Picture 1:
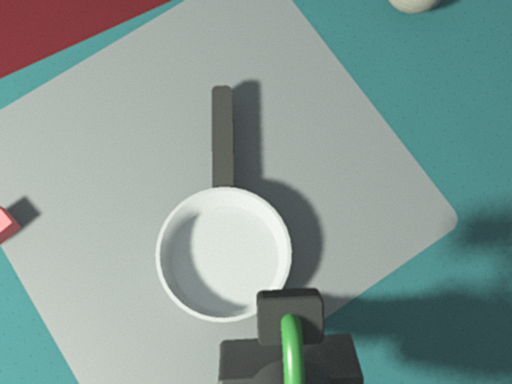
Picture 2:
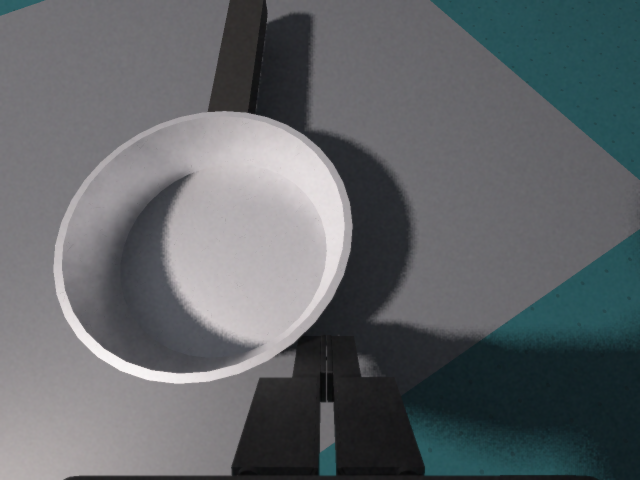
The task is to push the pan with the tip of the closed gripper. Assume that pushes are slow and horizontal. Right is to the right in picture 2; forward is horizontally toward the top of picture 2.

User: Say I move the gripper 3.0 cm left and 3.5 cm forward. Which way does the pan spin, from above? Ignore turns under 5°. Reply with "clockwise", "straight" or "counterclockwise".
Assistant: straight
